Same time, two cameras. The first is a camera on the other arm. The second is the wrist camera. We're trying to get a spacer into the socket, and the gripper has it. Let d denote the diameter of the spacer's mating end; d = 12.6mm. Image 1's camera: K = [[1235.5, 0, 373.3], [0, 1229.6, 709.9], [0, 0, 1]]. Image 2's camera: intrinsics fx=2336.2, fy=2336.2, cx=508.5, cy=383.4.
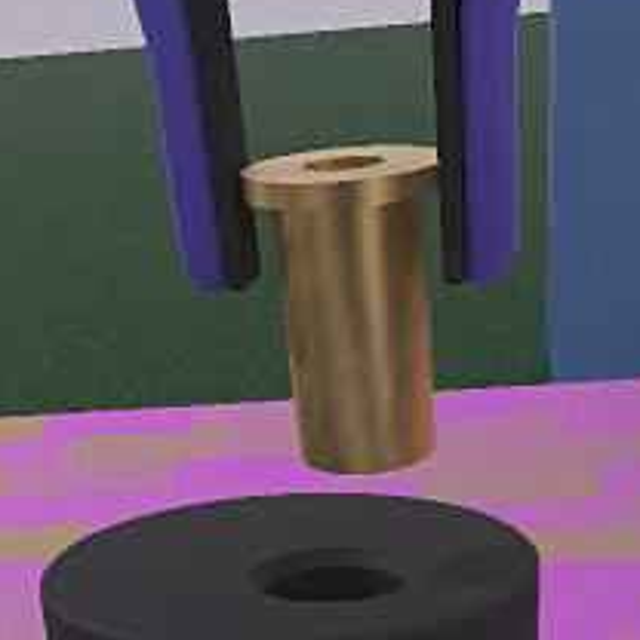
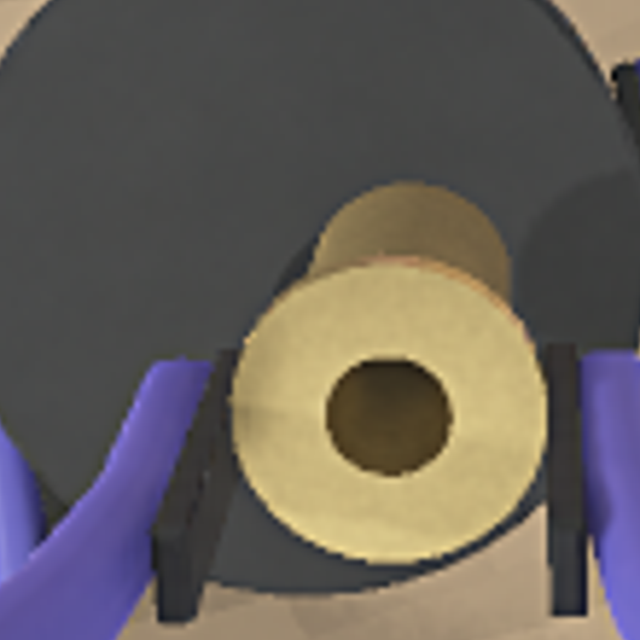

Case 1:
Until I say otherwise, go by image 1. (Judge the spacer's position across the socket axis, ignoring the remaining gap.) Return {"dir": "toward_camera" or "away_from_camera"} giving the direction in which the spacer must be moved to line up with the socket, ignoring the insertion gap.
{"dir": "toward_camera"}

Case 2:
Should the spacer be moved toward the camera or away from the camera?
toward the camera

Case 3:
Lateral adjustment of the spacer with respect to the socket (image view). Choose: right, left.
Left

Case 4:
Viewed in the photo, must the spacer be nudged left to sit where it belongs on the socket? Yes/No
Yes

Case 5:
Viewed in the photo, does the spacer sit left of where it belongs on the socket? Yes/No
No

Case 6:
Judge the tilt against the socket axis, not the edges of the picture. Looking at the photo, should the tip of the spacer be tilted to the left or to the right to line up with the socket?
To the left.

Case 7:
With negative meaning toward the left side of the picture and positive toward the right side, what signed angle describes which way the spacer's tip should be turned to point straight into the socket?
-3°

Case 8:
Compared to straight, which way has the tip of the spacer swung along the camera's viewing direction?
Away from the camera

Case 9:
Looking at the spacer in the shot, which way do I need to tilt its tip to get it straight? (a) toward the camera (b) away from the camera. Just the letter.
a

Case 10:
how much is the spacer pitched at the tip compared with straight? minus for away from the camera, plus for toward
-8°
